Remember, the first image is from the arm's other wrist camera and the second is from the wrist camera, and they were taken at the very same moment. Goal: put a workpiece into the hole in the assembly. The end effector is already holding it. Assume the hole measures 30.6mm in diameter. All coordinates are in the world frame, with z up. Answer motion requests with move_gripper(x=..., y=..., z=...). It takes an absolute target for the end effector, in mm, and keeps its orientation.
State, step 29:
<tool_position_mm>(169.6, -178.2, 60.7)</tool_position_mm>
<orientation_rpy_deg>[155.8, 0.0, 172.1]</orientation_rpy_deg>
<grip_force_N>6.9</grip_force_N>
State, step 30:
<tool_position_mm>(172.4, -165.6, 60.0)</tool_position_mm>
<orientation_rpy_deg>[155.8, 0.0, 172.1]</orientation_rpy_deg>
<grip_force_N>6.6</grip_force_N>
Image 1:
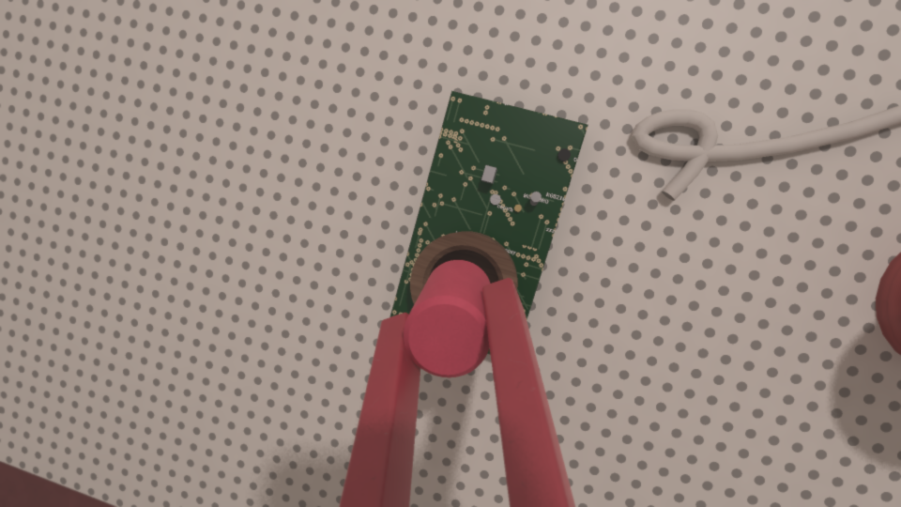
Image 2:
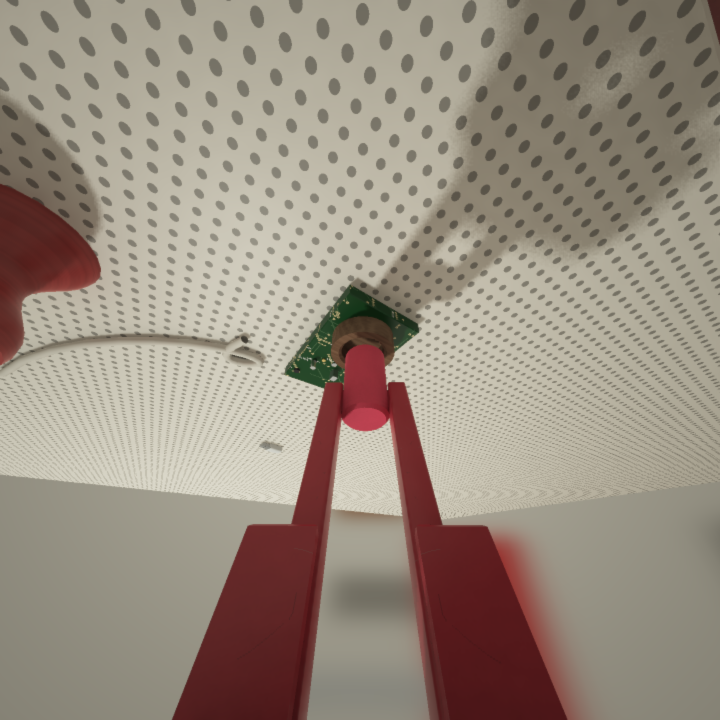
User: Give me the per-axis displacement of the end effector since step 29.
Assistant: (2.8, 12.6, -0.7)
